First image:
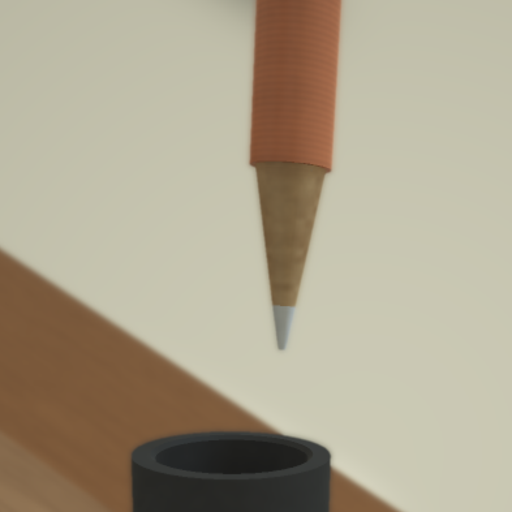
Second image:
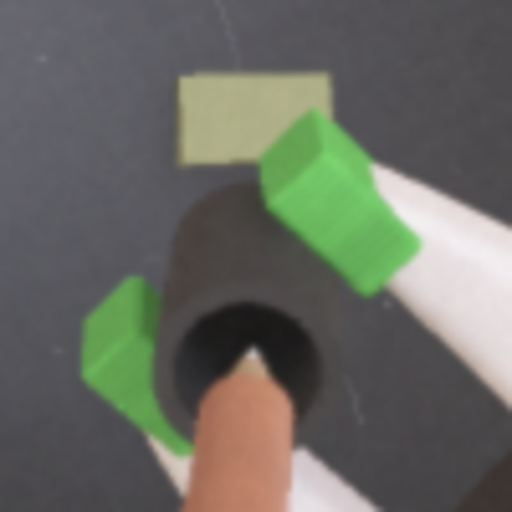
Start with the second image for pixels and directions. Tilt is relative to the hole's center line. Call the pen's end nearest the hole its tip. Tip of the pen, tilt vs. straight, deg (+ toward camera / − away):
-3.5°

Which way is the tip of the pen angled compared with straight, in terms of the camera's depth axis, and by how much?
Away from the camera, 3.5°

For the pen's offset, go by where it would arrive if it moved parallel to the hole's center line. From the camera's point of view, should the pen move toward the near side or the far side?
Toward the far side.

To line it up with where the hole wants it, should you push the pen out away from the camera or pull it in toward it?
Push out

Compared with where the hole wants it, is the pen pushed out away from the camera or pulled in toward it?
Pulled in
